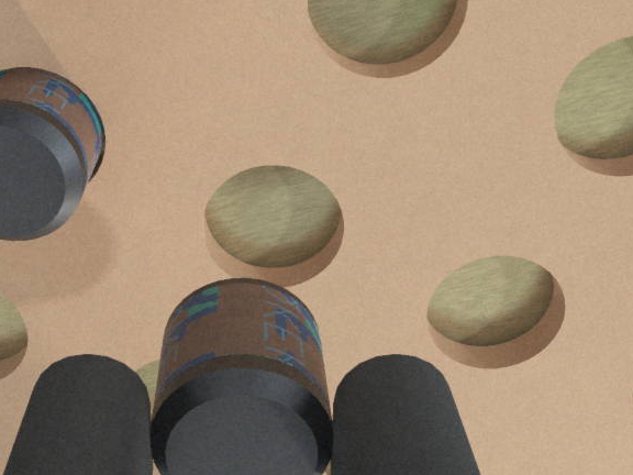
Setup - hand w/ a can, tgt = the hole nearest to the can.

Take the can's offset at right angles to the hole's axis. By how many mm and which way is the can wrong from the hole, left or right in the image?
4 mm left
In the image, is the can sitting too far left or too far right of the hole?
Left
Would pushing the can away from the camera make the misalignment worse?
Yes
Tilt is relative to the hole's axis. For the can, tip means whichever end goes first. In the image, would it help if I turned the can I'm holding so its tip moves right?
Yes
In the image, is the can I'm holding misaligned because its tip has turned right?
No
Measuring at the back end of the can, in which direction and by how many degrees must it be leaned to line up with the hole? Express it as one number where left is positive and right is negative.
+2°
